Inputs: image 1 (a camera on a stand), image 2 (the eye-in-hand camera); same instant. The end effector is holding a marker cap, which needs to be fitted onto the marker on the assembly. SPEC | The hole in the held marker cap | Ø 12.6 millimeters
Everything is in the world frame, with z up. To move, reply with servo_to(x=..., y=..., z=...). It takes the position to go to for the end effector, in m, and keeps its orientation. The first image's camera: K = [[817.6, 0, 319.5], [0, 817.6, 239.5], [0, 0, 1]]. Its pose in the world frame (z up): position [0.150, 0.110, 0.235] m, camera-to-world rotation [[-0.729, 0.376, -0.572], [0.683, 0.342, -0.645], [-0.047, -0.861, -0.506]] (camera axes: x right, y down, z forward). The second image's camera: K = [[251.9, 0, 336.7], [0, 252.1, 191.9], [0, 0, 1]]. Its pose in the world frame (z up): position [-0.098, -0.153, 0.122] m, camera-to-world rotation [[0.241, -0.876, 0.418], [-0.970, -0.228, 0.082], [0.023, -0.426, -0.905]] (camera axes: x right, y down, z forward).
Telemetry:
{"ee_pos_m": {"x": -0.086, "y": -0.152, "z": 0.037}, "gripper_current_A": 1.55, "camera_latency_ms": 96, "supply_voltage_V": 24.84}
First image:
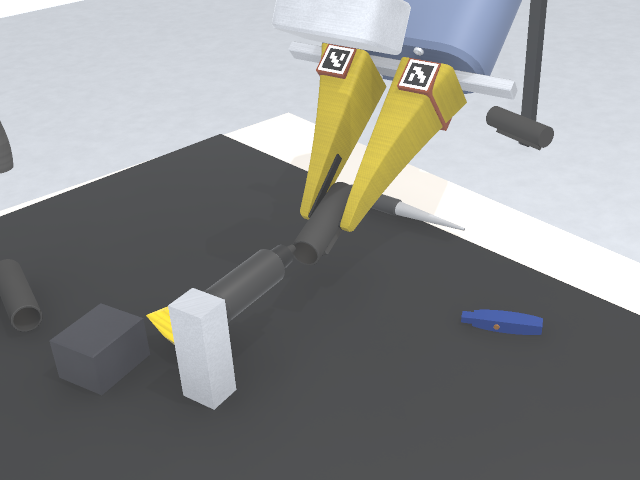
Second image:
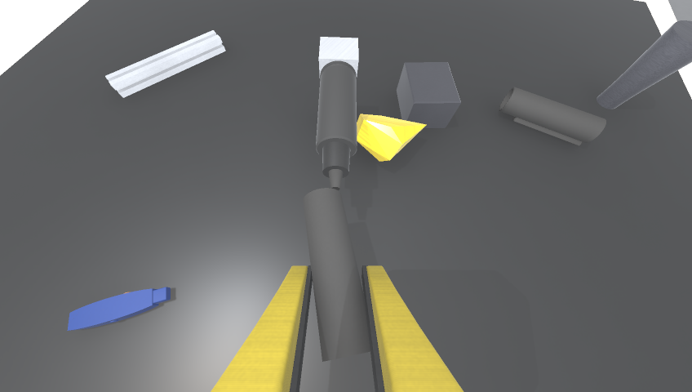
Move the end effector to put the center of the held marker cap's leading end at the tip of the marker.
servo_to(x=-0.082, y=-0.156, z=0.040)
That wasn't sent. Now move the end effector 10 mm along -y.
servo_to(x=-0.086, y=-0.162, z=0.037)
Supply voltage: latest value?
24.84 V
